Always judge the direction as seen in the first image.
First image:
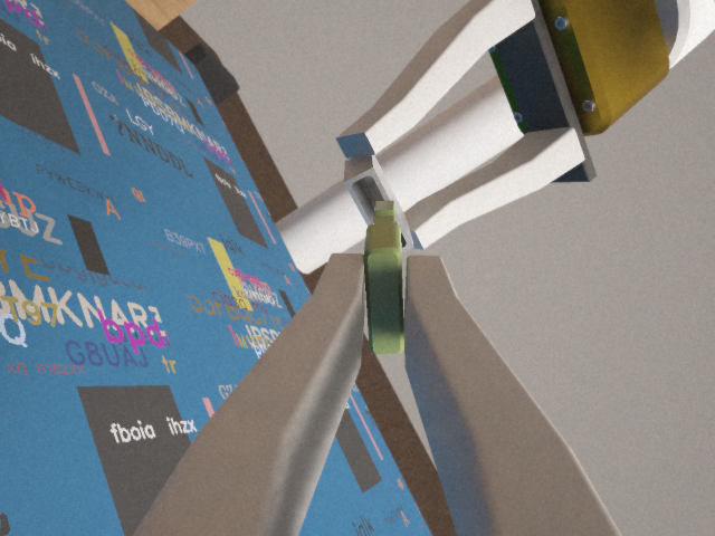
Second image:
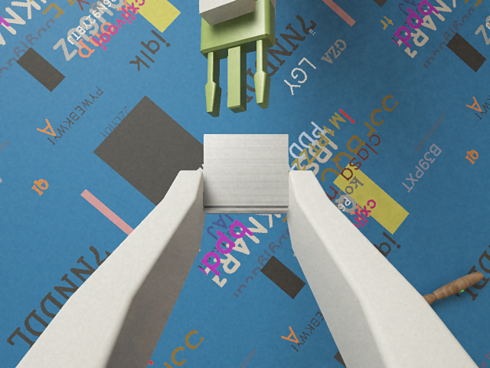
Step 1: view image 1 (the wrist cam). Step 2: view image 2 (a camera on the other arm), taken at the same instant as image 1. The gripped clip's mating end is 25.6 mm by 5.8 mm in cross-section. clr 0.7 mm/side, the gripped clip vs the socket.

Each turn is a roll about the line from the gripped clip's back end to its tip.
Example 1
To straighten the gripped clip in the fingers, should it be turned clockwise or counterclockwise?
Clockwise

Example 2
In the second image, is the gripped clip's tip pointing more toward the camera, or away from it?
Toward

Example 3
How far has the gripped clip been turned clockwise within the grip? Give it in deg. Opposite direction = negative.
-4
